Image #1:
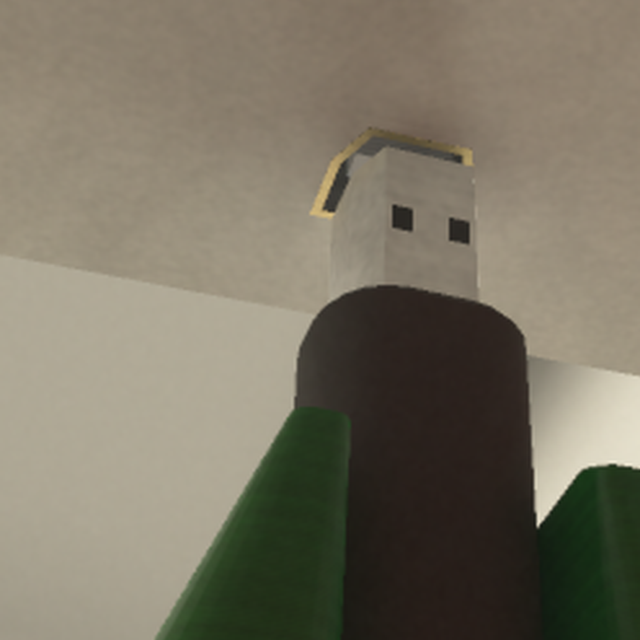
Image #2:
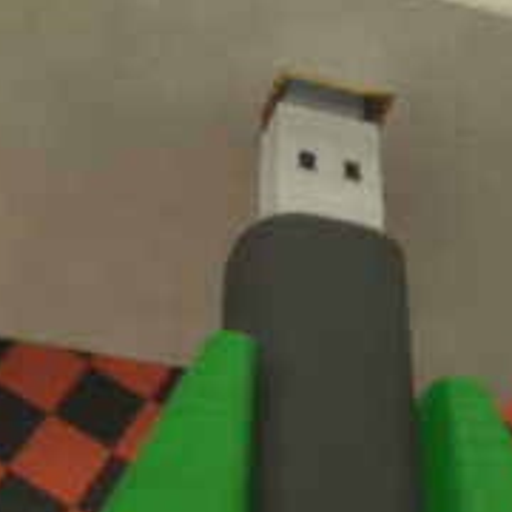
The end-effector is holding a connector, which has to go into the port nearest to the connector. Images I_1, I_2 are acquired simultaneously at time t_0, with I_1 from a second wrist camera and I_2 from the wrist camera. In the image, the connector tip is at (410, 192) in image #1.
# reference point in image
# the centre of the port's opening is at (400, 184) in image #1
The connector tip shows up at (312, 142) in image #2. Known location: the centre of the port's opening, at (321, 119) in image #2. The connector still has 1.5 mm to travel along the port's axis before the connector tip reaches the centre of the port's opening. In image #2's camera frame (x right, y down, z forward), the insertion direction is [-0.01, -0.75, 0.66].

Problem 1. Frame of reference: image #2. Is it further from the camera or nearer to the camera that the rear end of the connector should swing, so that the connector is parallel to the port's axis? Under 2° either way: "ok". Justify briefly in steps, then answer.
If it were straight, the connector would be seen about 47° from end-on
It's seen about 47° from end-on
Its rear end leans 47 - 47 = 0°
=> ok

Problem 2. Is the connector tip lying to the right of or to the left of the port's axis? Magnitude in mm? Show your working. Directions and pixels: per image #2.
Leading end at (312, 142), port at (321, 119)
Gap along the axis ≈ 1.5 mm
Pushed straight in, it lands at (312, 128)
Its miss has a component of 8.7 px to the left
Scale that way ≈ 12.66 px/mm
Offset = 8.7 / 12.66 = 0.7 mm
=> 0.7 mm left

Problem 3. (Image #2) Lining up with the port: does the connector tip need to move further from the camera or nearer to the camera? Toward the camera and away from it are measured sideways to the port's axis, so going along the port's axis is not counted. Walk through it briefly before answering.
Image #2: leading end at (312, 142), port at (321, 119)
Image #1: leading end at (410, 192), port at (400, 184)
Let g be the gap along the axis, d the offset away from image #2's camera, and s the offset to the right in image #2
s ≈ -0.7 mm
In image #2 it looks 1.7 mm out along the axis: 0.71 g + 0.7 d = 1.7
In image #1 it looks 0.5 mm out along the axis: 0.74 g - 0.68 d + 0.02 s = 0.5
Solving: g = 1.5 mm, d = 0.9 mm
=> Nearer
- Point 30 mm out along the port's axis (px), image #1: (398, 617)
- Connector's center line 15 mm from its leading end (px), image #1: (411, 390)
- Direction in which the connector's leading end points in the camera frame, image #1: [-0.01, -0.75, 0.66]
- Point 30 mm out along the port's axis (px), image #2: (327, 457)
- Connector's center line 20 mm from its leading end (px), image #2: (315, 354)
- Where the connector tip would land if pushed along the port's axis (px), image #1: (410, 174)

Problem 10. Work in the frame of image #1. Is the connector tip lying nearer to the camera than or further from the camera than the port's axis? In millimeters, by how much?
1.0 mm nearer

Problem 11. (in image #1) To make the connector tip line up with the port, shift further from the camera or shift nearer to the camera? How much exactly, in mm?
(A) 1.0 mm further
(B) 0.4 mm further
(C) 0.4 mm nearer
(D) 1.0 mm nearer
A

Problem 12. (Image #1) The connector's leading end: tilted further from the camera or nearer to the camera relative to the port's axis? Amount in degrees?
0°
